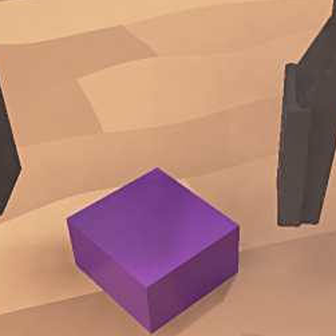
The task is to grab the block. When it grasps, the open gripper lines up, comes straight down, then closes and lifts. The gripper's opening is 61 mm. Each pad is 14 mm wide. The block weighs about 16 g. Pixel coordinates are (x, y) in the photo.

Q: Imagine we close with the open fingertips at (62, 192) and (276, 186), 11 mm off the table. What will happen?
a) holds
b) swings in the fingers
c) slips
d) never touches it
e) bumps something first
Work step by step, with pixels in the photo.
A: Way in: clear.
The fingers overlap it by 7 mm from their tips.
They meet a corner or a slope.
That's too steep for friction to hold.
Answer: c
